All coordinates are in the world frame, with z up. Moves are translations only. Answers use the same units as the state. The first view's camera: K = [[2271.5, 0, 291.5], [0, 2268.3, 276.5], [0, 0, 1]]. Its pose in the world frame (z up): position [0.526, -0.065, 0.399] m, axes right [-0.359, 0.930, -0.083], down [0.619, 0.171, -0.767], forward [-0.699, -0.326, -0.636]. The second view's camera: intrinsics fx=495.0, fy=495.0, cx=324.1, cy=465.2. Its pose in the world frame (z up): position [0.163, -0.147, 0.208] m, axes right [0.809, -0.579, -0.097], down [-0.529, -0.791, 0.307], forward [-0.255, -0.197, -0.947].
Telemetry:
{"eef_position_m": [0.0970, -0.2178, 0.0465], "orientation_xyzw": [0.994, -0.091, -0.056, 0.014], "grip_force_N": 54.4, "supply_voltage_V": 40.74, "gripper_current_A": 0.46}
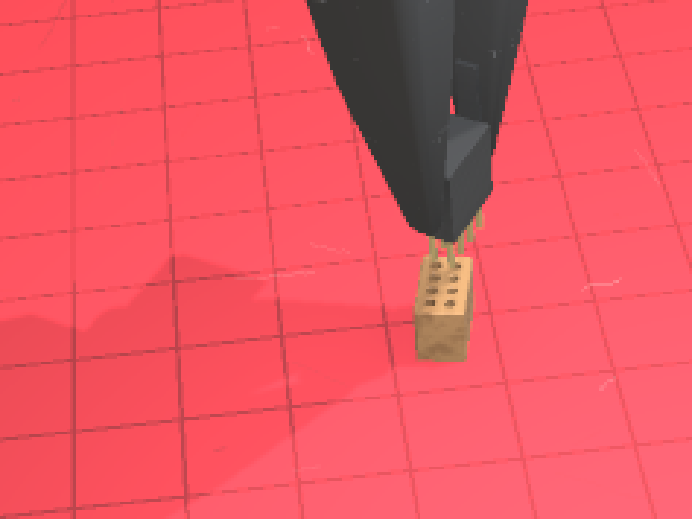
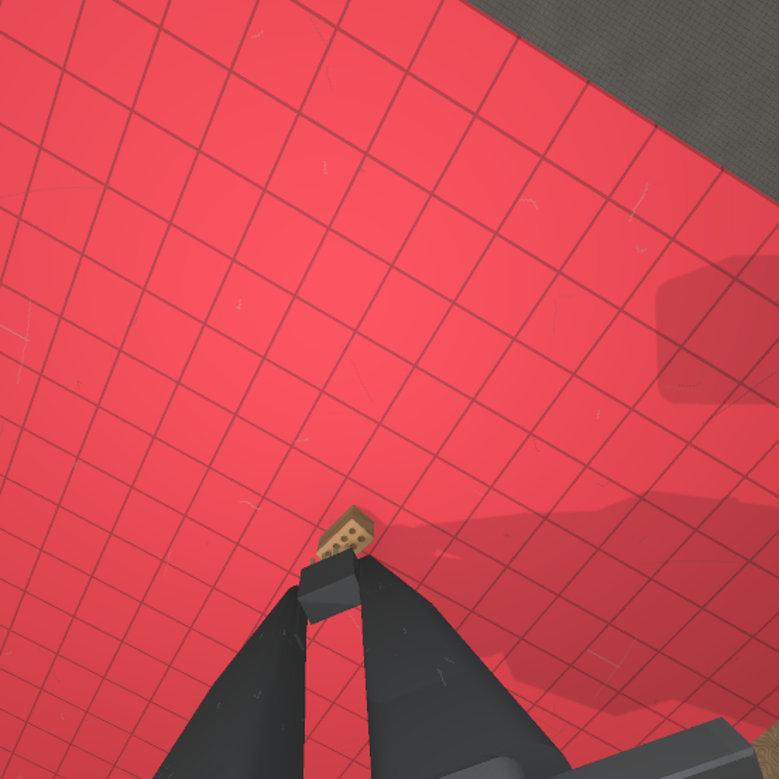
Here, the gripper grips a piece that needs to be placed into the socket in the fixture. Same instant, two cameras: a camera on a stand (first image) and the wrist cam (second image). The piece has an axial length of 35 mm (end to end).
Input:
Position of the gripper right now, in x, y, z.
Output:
[0.0970, -0.2178, 0.0465]
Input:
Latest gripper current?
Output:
0.46 A
